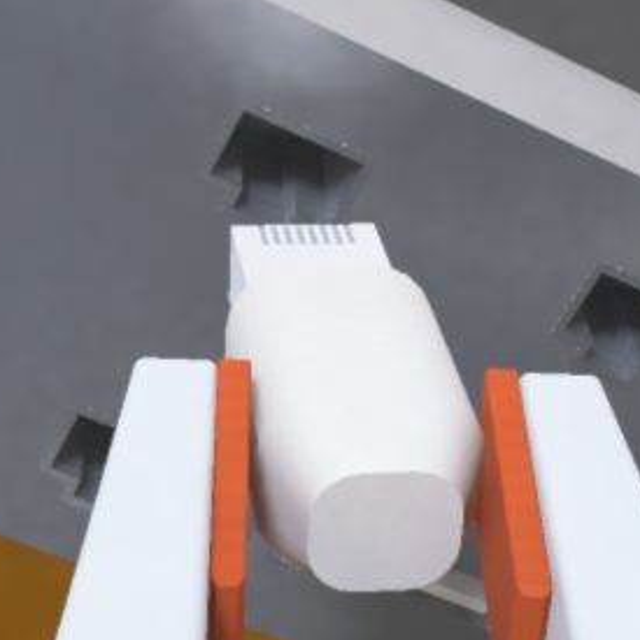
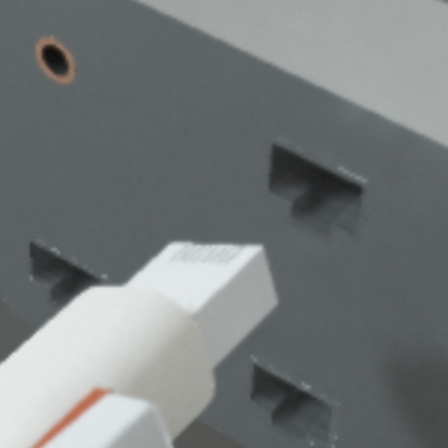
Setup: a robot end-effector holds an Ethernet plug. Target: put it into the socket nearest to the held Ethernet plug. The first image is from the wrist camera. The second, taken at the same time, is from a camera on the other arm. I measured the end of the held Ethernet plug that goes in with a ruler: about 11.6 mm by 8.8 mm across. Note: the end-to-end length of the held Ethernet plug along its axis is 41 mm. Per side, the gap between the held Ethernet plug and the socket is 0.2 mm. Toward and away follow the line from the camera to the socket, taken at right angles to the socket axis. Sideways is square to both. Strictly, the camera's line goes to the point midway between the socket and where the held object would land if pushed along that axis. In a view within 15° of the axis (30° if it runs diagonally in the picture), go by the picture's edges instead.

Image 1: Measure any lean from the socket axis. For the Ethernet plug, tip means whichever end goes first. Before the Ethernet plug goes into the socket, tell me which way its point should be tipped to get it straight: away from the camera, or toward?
Toward
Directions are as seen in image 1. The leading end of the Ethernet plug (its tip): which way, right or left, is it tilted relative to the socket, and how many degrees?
Left, 6.1°
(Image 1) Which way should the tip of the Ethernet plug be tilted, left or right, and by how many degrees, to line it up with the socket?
Right, 6.1 degrees
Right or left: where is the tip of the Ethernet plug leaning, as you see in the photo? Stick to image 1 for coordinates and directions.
left
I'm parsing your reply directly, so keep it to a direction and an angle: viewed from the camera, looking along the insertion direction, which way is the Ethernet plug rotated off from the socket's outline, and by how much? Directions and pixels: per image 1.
counterclockwise 24.2°
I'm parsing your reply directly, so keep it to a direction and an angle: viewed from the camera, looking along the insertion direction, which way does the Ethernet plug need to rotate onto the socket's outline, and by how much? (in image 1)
clockwise 24.2°
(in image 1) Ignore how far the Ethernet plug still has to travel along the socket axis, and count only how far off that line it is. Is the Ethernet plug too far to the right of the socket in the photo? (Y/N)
Y
